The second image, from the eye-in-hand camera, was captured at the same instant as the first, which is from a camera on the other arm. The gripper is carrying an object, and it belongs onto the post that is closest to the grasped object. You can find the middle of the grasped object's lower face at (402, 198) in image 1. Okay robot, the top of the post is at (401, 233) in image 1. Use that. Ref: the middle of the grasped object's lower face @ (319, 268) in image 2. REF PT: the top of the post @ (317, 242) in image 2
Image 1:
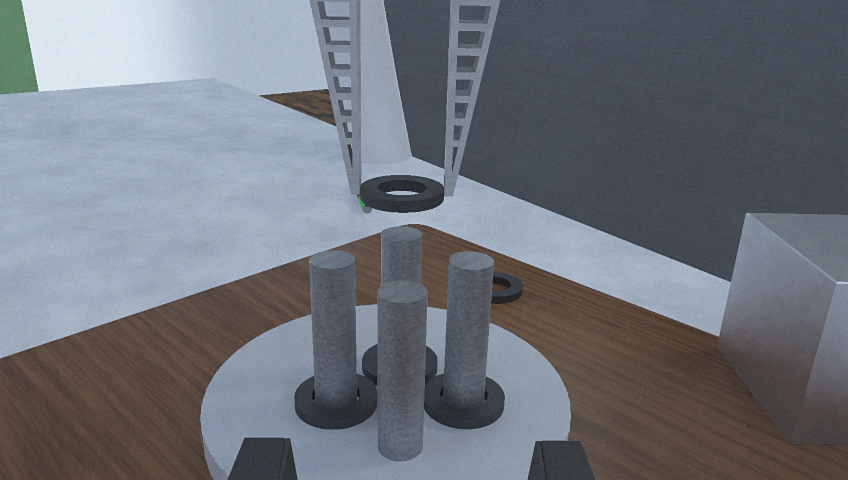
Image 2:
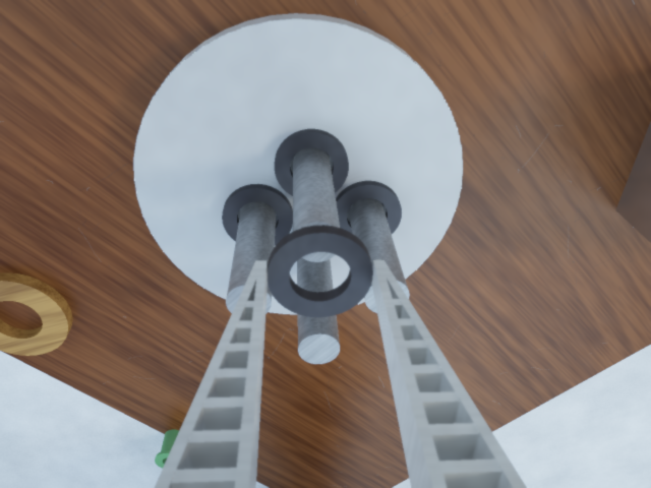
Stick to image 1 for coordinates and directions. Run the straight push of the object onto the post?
Yes. It's lined up and straight, so slide it straight on.
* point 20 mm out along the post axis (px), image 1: (402, 184)
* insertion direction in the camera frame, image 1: [-0.03, 0.92, 0.38]
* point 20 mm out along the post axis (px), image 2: (320, 279)
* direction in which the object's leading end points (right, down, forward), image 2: [-0.06, -0.55, 0.84]
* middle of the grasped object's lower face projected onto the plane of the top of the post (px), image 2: (317, 242)
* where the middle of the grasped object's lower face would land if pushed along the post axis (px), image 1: (401, 233)
